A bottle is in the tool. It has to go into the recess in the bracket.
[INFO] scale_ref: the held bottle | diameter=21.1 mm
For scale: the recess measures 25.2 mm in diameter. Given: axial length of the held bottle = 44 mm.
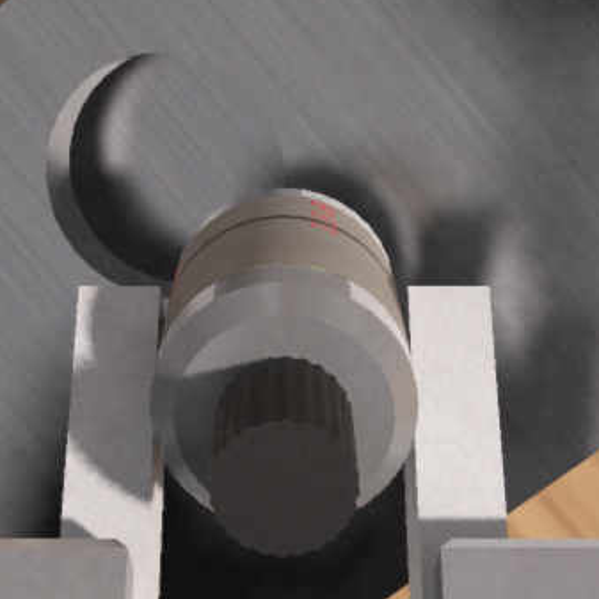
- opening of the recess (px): (164, 177)
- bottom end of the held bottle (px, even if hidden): (284, 287)
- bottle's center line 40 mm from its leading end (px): (284, 465)
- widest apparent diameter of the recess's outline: 249 px
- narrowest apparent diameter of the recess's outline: 235 px
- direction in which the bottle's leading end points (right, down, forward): [0.00, -0.33, 0.94]
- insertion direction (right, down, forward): [0.19, -0.23, 0.96]
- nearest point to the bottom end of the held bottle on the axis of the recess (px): (148, 186)
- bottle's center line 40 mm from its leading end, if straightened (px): (180, 411)
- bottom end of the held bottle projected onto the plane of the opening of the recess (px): (294, 275)

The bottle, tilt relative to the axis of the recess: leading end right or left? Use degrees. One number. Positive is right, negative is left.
-11

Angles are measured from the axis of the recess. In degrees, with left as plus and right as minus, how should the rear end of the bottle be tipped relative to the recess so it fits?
+11°

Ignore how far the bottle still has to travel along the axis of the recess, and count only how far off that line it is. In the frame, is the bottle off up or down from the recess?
down

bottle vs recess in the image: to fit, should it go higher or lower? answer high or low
high

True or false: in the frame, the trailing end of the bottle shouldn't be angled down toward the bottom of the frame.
True

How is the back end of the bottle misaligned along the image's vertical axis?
Tilted down
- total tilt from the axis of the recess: 12 degrees
